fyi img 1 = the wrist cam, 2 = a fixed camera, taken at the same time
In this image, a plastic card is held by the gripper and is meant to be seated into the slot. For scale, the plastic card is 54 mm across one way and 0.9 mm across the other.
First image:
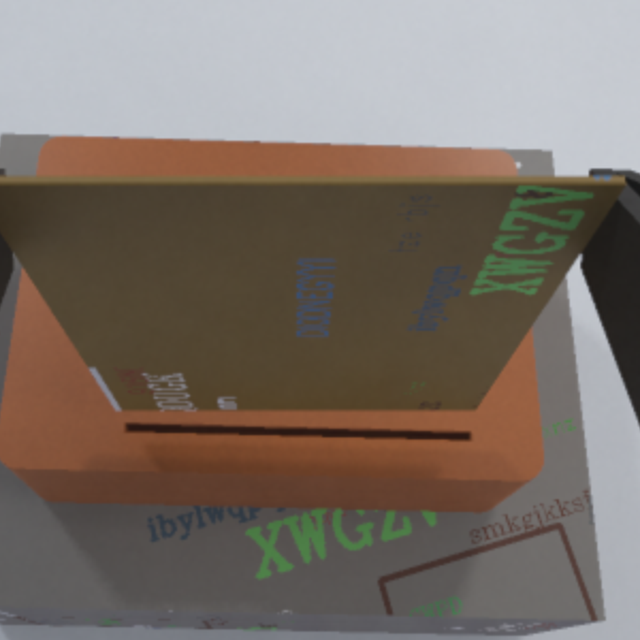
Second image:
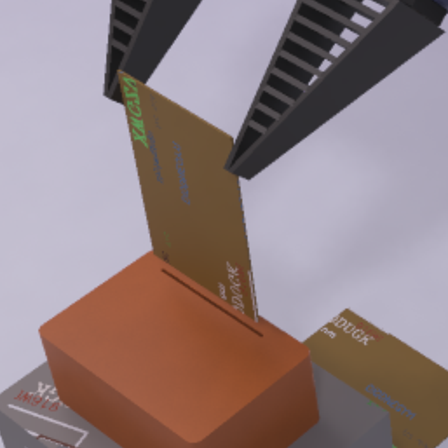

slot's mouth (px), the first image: (298, 431)
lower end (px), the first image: (295, 407)
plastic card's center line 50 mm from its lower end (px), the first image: (296, 309)
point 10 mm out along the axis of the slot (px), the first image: (300, 418)
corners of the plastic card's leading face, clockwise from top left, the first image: (125, 404), (465, 404), (466, 410), (125, 410)
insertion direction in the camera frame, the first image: [-0.03, 0.51, 0.86]
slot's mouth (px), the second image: (211, 301)
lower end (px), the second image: (205, 287)
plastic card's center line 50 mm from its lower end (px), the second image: (187, 184)
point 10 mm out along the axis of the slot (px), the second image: (207, 282)
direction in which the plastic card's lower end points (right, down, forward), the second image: [-0.03, 0.73, 0.69]
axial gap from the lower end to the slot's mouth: 9.1 mm
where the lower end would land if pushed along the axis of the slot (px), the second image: (209, 305)
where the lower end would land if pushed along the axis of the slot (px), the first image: (293, 420)
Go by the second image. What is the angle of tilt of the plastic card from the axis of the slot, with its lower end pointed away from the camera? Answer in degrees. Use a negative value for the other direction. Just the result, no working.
1
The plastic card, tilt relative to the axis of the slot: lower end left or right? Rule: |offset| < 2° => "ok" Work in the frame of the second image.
ok
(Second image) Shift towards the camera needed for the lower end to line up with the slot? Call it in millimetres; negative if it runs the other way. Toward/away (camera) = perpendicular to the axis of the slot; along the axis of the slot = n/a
-1.6
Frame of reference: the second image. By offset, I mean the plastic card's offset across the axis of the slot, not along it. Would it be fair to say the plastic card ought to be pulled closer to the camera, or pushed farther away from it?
pushed
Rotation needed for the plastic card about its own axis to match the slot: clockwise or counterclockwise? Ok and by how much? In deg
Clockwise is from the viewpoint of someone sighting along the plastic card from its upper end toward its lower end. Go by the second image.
clockwise, 1°
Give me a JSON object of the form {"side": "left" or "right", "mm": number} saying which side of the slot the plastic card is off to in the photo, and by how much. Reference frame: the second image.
{"side": "left", "mm": 1.0}
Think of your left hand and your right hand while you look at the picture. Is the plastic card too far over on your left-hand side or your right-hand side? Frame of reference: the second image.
It's too far over on the left-hand side.
